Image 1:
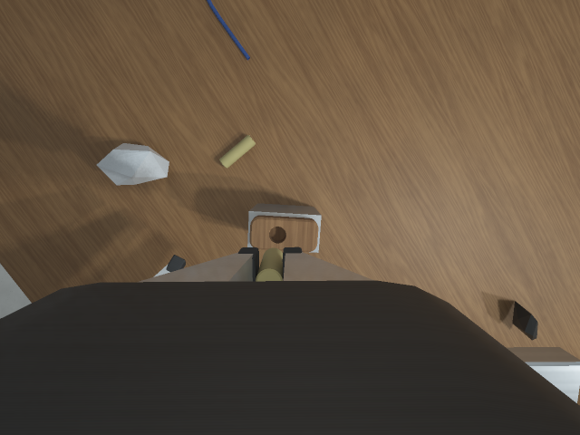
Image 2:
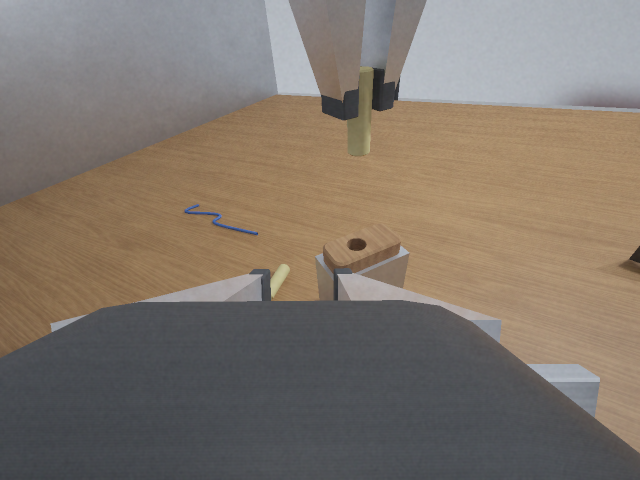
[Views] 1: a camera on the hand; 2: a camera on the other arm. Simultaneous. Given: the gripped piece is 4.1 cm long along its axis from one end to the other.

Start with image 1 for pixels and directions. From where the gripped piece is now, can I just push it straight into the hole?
Yes. It's lined up and straight, so guide it straight in.
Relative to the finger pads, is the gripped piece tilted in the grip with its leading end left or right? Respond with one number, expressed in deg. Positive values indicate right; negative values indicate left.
0.0
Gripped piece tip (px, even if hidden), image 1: x=273, y=257
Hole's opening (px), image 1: x=277, y=235
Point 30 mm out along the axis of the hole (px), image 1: x=276, y=243
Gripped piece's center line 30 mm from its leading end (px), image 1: x=270, y=274
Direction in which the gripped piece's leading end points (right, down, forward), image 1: [-0.01, -0.14, 0.99]
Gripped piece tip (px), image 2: x=358, y=152
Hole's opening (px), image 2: x=356, y=244
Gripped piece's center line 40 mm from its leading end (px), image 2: x=360, y=71
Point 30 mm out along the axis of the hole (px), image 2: x=357, y=209
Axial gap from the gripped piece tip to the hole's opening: 68 mm
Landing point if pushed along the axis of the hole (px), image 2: x=356, y=244
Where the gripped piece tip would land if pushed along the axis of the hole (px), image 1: x=277, y=235
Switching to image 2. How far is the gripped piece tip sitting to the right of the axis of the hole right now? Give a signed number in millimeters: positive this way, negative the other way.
0
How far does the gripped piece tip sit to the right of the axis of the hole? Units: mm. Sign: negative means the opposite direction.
0
